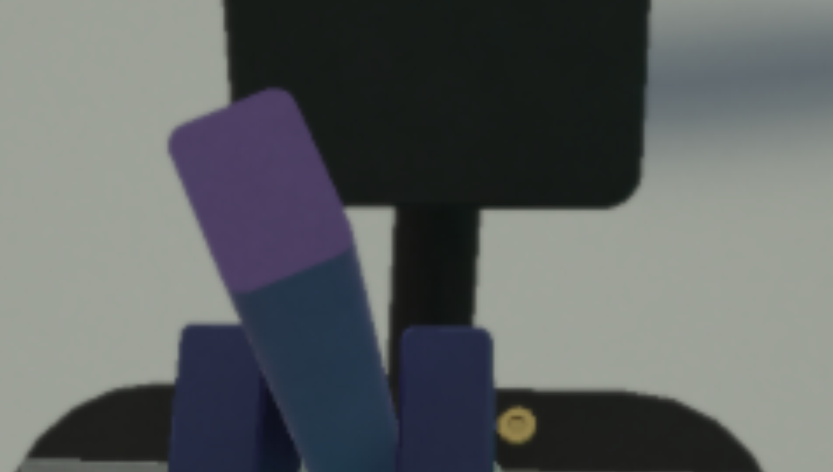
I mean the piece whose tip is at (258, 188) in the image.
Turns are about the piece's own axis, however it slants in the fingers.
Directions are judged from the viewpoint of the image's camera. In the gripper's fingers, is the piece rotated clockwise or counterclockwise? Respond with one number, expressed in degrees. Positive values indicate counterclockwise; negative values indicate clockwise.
25

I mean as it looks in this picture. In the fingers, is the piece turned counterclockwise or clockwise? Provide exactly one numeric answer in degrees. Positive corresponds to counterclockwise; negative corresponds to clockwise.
25

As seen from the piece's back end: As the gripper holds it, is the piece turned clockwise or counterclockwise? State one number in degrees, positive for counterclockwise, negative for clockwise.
-25

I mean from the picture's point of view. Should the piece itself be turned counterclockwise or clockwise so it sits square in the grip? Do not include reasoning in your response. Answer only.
clockwise
